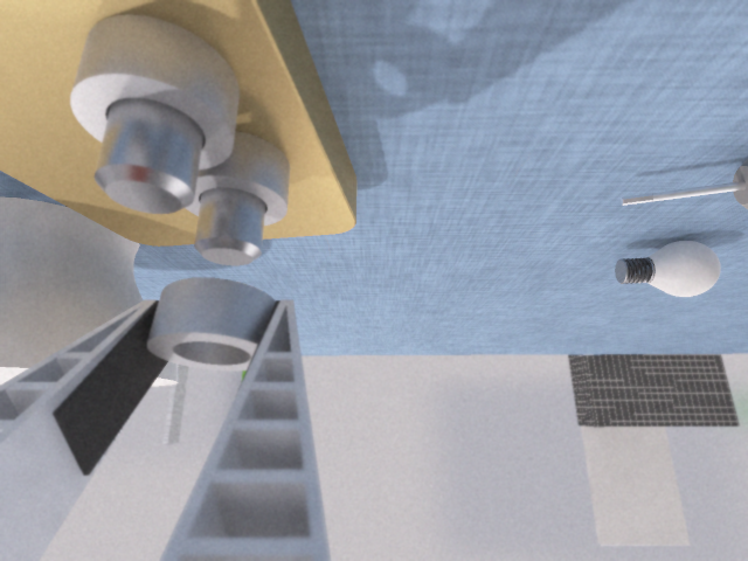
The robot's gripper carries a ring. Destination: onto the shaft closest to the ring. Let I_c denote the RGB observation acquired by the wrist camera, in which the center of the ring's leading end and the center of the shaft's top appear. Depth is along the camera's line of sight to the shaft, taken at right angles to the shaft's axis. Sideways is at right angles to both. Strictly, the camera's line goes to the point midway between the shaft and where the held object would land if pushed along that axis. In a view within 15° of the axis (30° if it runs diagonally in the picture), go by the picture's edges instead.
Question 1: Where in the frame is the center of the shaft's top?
[227, 257]
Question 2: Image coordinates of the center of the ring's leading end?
[223, 303]
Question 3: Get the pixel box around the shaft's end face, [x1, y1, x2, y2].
[201, 248, 253, 265]
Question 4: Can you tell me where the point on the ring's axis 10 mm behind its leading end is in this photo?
[215, 340]
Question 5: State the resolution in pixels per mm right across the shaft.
4.1
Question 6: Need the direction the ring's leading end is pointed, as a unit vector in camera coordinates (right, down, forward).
[0.00, -0.88, 0.48]
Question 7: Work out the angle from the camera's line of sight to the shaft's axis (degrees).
70 degrees
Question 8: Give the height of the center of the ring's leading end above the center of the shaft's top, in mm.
12 mm
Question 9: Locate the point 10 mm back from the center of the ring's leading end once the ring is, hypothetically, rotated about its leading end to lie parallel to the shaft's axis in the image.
[218, 342]
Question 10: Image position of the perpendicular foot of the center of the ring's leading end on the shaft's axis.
[222, 302]
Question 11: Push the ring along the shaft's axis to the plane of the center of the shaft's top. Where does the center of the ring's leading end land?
[228, 259]
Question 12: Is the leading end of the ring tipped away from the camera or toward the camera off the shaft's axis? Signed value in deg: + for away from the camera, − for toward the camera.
+10
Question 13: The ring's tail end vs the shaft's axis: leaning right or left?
Left
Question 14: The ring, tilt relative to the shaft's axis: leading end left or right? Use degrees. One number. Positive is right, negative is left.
+4
